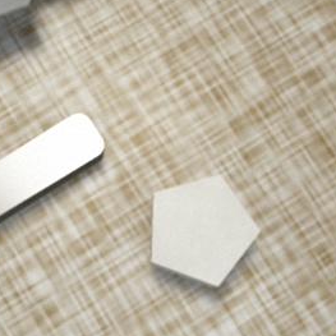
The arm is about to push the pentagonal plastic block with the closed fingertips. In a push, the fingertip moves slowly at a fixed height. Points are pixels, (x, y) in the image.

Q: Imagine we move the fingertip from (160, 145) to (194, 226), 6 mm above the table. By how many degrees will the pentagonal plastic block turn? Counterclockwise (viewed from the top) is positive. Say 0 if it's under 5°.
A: 0
